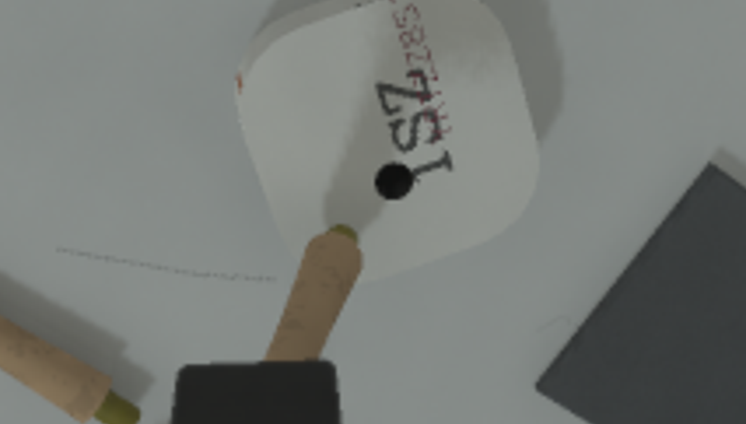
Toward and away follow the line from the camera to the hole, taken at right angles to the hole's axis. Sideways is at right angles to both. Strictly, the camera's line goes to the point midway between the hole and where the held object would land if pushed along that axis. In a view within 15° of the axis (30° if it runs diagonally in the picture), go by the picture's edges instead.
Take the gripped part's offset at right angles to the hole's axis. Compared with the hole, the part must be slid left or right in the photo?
Right
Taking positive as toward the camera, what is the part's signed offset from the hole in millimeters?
-4 mm
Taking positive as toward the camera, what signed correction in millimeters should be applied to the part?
+4 mm
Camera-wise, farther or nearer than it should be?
Farther
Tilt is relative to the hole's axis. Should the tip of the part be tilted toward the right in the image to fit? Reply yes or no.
no
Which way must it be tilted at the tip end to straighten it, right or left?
left
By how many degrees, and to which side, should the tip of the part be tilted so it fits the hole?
18.7° to the left
